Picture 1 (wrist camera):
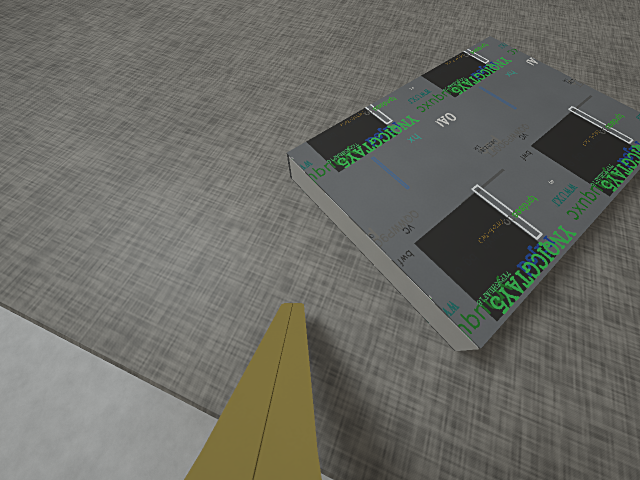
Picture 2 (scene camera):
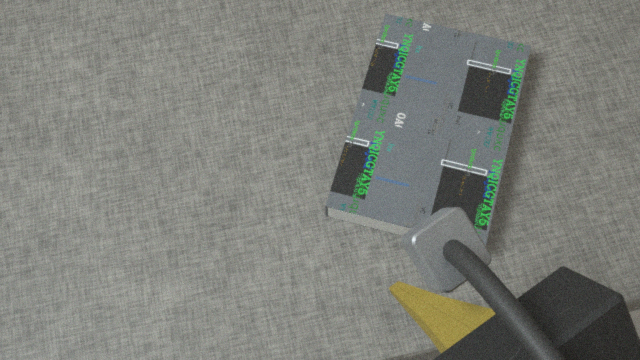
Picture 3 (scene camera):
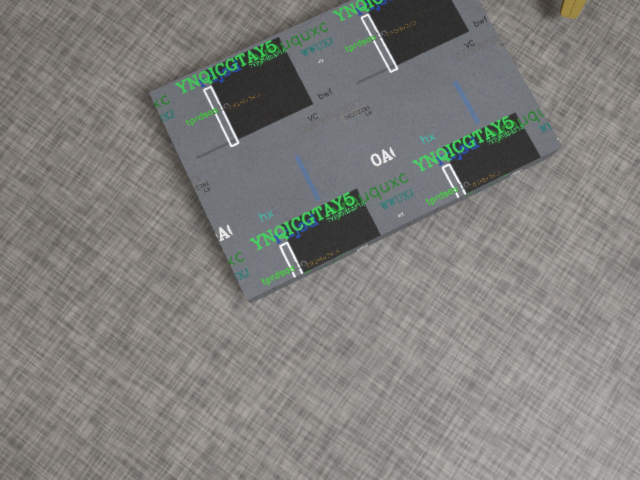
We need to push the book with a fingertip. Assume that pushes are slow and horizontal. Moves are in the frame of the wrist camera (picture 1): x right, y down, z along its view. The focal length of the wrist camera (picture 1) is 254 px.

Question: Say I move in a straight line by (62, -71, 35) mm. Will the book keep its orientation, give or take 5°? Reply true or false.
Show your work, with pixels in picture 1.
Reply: The push goes from (293, 306) to (408, 164).
In picture 1, it goes mostly up.
The center of mass is at (476, 154).
The push's line passes left of the center of mass.
Pushing up, left of the center of mass, turns it clockwise.
Answer: false

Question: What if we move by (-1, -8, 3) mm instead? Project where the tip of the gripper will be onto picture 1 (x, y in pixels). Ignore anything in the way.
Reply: (292, 286)
